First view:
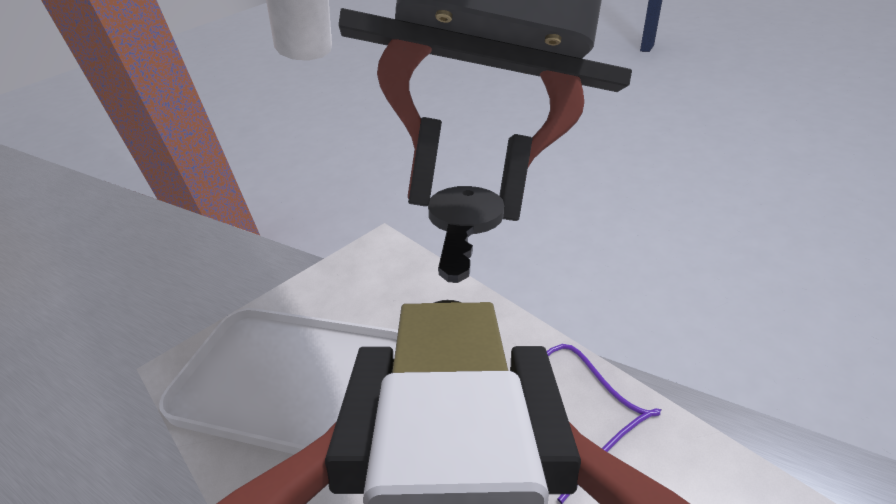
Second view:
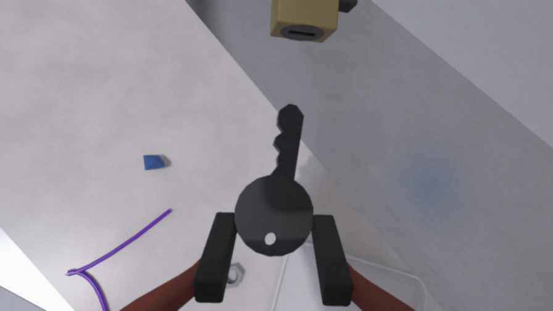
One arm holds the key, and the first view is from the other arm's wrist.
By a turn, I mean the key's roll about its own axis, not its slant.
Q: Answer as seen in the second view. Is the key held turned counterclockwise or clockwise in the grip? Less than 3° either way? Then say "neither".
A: Clockwise

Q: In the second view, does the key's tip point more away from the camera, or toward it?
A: Away

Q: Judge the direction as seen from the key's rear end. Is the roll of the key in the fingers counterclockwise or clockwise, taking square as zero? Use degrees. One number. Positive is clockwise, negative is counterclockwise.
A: 12

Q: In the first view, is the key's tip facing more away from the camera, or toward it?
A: Toward

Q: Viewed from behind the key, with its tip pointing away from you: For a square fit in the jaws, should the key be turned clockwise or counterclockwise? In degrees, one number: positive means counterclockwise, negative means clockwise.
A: 12

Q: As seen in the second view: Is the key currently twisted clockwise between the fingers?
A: Yes
